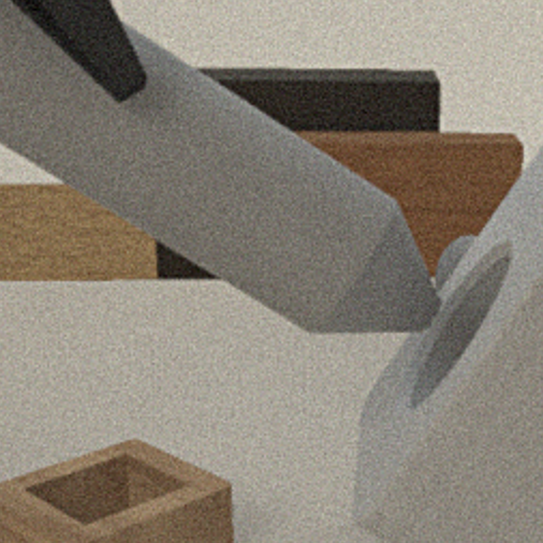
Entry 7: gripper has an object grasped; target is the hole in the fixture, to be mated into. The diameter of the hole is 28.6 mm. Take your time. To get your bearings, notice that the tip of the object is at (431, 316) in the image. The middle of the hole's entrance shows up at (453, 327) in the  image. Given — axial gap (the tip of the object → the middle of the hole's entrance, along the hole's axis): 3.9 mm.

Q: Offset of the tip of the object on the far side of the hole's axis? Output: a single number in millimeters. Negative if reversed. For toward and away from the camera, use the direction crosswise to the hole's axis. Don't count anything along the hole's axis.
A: -1
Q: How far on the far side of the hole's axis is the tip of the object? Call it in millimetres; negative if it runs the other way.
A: -1
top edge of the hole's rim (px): (502, 249)
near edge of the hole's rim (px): (470, 338)
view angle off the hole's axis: 78 degrees
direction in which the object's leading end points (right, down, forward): [0.82, 0.54, 0.22]
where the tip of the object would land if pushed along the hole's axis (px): (452, 330)
